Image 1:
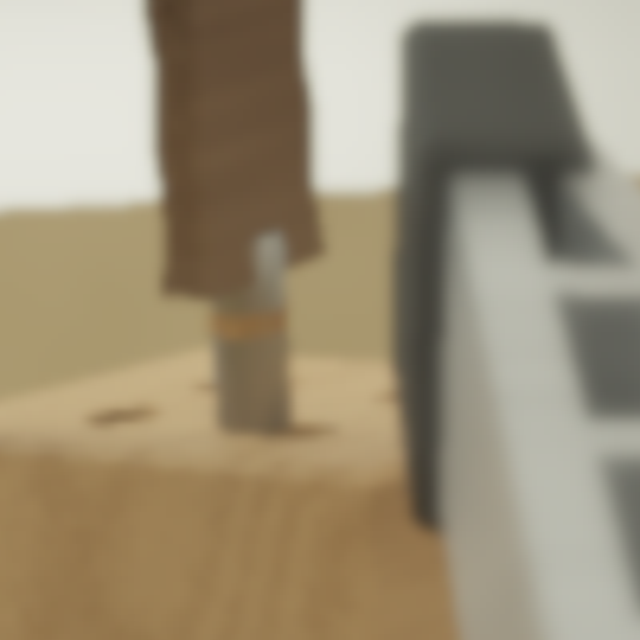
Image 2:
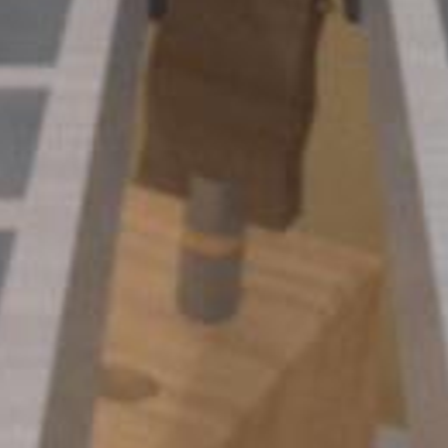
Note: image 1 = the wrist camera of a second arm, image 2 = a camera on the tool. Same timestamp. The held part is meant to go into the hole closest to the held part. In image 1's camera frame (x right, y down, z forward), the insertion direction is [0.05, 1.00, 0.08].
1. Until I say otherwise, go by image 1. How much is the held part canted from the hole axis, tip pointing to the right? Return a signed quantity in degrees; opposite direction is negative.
1
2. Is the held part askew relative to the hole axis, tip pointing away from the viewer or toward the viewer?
away
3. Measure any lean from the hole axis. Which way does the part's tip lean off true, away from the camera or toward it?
Away
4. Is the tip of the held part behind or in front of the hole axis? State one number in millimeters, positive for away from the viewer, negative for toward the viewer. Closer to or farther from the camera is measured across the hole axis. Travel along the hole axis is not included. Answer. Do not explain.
0.8
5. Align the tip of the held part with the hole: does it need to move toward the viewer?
yes
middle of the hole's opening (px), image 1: (296, 430)
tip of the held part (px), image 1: (255, 424)
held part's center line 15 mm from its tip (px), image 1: (240, 209)
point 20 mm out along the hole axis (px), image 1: (283, 136)
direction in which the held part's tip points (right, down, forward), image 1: [0.07, 0.98, 0.18]
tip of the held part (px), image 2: (206, 306)
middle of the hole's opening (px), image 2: (210, 292)
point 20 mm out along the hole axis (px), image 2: (210, 81)
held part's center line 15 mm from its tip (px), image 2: (223, 149)
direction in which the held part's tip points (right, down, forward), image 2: [-0.10, 0.95, 0.31]
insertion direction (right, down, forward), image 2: [-0.01, 0.95, 0.31]
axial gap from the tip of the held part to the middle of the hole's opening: 0.4 mm
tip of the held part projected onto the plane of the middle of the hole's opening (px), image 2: (206, 310)
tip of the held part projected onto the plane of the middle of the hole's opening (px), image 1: (255, 430)
